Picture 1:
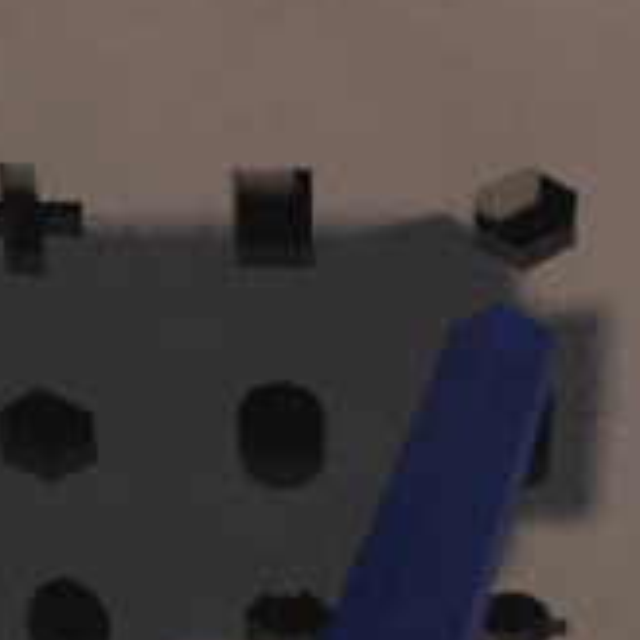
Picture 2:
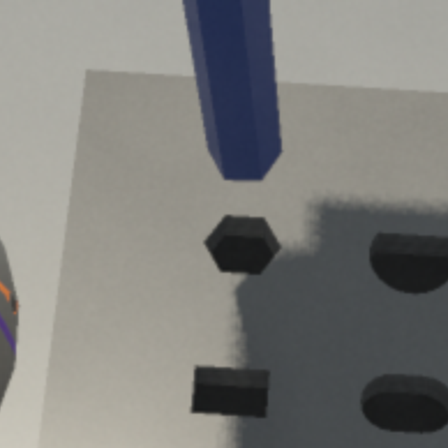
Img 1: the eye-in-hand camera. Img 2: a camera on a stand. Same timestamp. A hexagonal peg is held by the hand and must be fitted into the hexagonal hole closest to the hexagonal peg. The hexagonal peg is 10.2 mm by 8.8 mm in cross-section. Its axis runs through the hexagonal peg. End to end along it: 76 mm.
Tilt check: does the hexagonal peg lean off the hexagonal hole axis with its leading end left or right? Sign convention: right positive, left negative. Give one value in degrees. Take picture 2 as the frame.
+4
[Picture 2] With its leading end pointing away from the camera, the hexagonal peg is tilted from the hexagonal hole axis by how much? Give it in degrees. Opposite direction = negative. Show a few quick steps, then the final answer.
If it were straight, the hexagonal peg would be seen about 37° from end-on
It's seen about 26° from end-on
Its rear end leans 37 - 26 = 11° closer to the camera, so its leading end points farther from the camera
Answer: +11
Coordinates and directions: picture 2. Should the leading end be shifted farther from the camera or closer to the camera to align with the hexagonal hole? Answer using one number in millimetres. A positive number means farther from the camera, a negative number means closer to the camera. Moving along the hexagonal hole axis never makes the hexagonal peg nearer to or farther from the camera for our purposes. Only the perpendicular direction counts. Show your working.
Picture 2: leading end at (245, 150), hexagonal hole at (242, 244)
Picture 1: leading end at (502, 353), hexagonal hole at (524, 219)
Let g be the gap along the axis, d the offset away from picture 2's camera, and s the offset to the right in picture 2
s ≈ 0.0 mm
In picture 2 it looks 12.6 mm out along the axis: 0.56 g + 0.83 d = 12.6
In picture 1 it looks -3.5 mm across the axis (right is positive): 0.99 d - 0.11 s = -3.5
Solving: g = 27.7 mm, d = -3.5 mm
Answer: +3.5
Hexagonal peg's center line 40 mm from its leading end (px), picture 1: (419, 591)
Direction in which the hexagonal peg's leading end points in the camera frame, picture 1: [0.19, -0.47, 0.86]
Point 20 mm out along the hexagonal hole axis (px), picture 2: (244, 164)
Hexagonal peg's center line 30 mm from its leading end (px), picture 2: (230, 40)
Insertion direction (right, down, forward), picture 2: [-0.01, 0.40, 0.91]
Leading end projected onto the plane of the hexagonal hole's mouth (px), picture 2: (241, 264)
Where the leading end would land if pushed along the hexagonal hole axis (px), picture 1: (489, 220)
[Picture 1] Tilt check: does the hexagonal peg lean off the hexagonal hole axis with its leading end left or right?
Right
